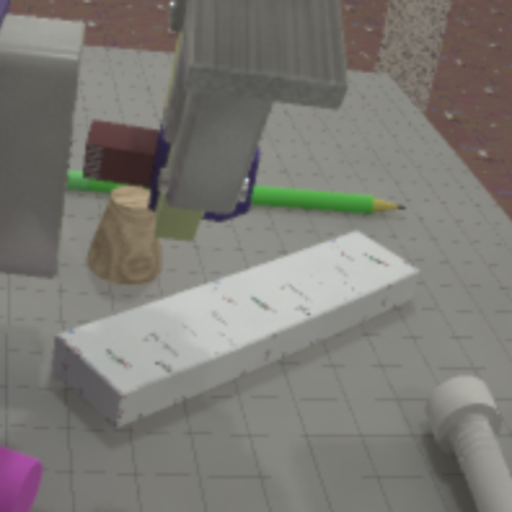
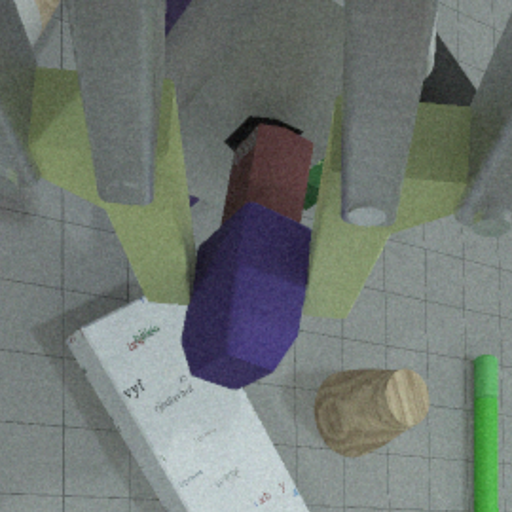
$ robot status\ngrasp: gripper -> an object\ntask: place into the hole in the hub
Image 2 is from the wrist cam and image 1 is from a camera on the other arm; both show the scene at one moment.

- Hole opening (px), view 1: x=69, y=166
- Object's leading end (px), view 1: x=86, y=152
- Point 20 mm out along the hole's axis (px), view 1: x=152, y=175
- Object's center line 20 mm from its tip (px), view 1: x=170, y=165
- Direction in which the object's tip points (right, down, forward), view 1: [-0.98, -0.16, 0.13]
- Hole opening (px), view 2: x=260, y=139
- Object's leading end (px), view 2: x=270, y=148
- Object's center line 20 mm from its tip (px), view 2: x=251, y=258
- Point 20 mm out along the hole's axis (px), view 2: x=251, y=250
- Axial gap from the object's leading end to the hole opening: 4 mm
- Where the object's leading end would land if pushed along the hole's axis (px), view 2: x=272, y=127
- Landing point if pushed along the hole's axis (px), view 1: x=70, y=150
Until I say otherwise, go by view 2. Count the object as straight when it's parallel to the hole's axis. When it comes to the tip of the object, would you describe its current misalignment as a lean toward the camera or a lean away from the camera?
Away
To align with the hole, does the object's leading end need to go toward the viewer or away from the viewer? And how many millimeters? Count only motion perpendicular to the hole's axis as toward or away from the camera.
4 mm away
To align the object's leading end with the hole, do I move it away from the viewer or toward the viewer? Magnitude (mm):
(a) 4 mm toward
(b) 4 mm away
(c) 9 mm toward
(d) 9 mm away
b
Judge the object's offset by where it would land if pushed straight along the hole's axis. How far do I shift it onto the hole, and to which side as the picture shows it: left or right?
2 mm to the left
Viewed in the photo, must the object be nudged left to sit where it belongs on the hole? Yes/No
Yes
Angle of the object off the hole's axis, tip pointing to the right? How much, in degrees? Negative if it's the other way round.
5
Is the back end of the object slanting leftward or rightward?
It slants leftward.
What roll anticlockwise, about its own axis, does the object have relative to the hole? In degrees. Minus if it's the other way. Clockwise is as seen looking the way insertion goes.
2
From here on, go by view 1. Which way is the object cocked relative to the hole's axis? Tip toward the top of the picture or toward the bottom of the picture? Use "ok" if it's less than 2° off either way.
Up
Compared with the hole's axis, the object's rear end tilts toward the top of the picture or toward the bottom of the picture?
Down
